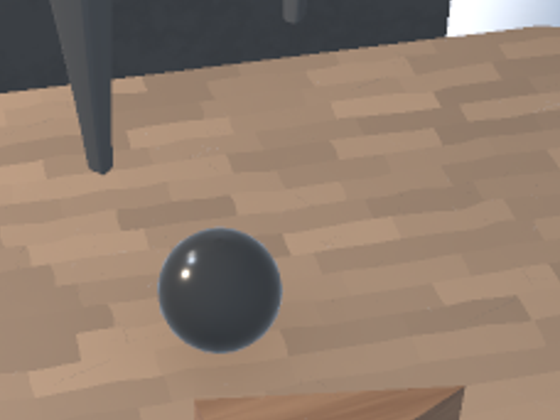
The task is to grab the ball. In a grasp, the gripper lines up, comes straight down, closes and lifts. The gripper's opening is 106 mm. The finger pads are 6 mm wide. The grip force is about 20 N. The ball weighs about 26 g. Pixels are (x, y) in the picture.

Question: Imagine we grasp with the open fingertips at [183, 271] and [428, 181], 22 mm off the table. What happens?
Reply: A finger hits the ball on the way in.
